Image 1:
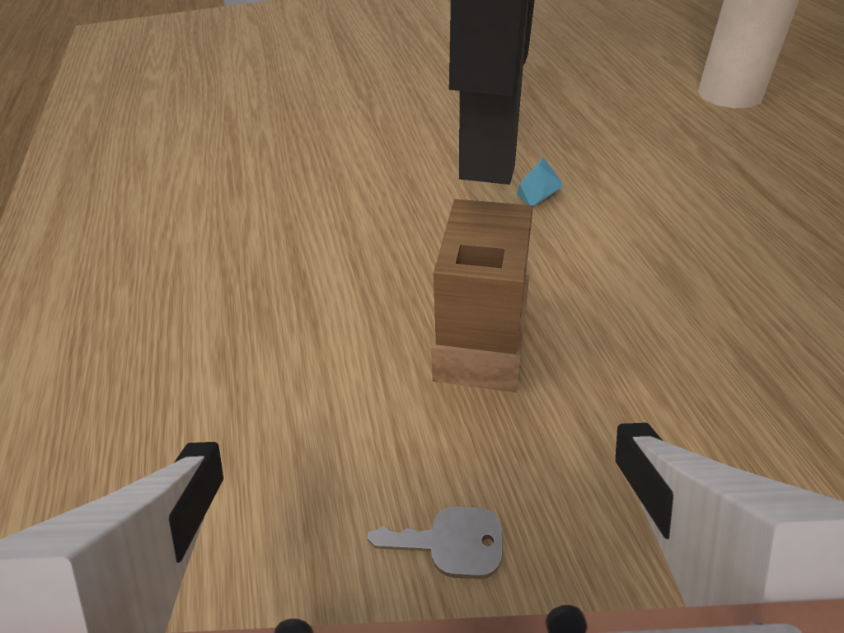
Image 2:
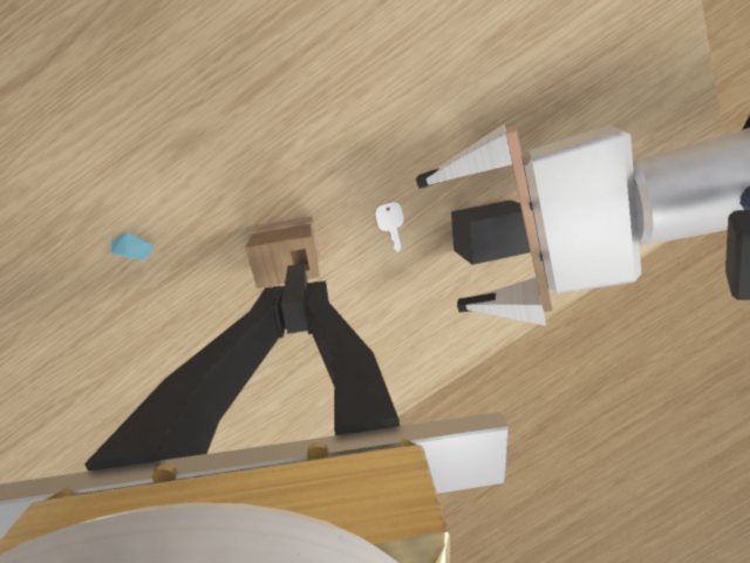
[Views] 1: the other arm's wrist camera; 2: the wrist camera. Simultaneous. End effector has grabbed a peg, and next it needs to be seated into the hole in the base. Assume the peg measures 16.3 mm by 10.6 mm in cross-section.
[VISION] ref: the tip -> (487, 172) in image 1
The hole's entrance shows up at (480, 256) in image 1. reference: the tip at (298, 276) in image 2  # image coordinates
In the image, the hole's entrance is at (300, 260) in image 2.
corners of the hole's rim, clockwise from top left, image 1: (460, 244), (504, 248), (501, 268), (455, 263)
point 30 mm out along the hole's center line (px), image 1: (483, 184)
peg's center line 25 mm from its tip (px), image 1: (490, 98)
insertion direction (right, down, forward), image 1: [0.04, 0.70, 0.71]
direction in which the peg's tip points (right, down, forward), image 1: [0.04, 0.70, 0.71]
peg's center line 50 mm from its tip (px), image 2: (295, 312)
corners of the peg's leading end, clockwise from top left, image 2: (287, 265), (304, 263), (308, 287), (291, 289)
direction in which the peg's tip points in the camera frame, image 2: [-0.17, -0.37, 0.91]
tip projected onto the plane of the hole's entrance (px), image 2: (299, 259)
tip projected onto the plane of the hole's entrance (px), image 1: (483, 255)

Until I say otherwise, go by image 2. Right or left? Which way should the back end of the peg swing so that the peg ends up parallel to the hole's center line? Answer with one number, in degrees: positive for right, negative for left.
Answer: 0

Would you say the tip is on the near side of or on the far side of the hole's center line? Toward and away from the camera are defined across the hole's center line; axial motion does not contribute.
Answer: near side

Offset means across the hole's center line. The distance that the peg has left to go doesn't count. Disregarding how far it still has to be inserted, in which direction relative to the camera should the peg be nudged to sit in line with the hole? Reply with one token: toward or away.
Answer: away

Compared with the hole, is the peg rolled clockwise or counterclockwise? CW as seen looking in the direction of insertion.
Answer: clockwise
